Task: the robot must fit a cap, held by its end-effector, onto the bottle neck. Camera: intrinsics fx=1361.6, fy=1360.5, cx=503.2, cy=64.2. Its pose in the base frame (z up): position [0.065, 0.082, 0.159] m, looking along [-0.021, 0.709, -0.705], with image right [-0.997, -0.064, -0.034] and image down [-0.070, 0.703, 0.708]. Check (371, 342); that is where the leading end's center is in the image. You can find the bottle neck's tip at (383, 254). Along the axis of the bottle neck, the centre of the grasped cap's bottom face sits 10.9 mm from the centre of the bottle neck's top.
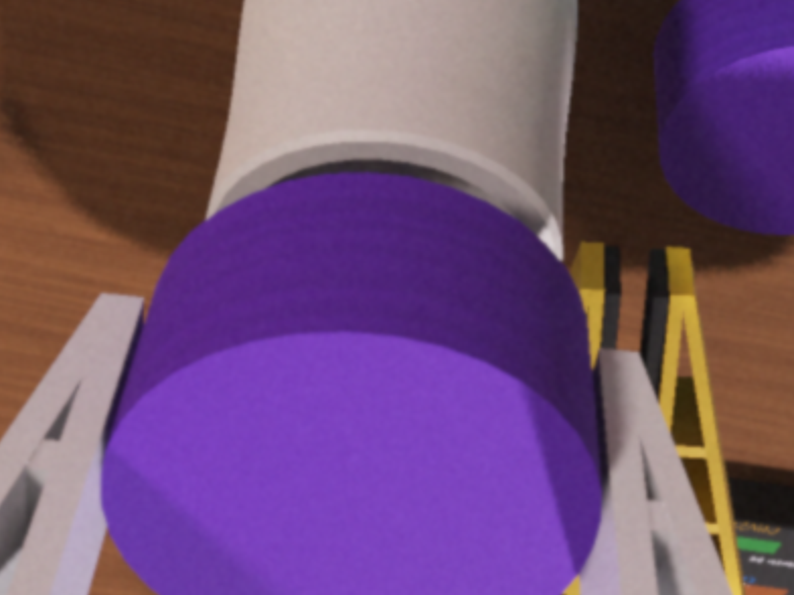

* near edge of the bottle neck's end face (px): (397, 143)
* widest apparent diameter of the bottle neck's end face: 344 px
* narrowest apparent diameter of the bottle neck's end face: 206 px
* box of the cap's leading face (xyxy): [152, 170, 588, 486]
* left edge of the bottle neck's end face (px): (211, 236)
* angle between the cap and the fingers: 0°
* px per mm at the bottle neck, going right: 9.5
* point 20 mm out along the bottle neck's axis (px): (363, 424)
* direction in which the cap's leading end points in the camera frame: [0.00, -0.55, 0.83]
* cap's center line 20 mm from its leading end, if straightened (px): (347, 533)
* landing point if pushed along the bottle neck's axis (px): (381, 254)

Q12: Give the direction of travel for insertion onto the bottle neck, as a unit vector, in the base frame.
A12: [0.00, 0.00, -1.00]

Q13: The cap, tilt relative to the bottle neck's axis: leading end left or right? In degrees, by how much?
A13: left, 1°

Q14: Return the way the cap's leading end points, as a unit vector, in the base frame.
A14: [0.02, 0.20, -0.98]

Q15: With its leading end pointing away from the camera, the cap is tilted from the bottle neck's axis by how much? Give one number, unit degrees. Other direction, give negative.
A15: 12

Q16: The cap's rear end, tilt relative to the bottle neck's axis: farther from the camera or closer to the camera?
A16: closer
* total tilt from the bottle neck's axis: 12°
